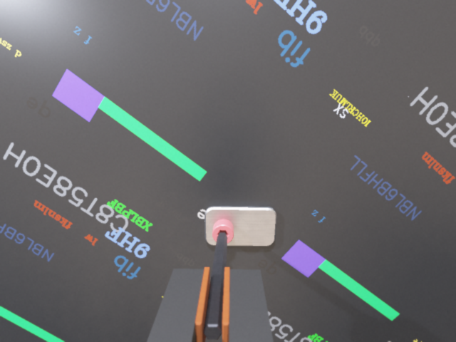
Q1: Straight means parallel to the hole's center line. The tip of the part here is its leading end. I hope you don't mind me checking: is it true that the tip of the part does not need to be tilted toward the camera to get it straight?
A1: No
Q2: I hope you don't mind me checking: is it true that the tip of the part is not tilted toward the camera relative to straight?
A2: Yes
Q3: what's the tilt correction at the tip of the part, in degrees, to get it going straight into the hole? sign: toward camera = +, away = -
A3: +4°
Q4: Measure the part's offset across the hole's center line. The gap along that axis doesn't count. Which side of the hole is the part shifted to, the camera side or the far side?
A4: The camera side, 3 mm.
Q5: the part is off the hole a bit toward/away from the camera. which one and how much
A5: toward, 3 mm
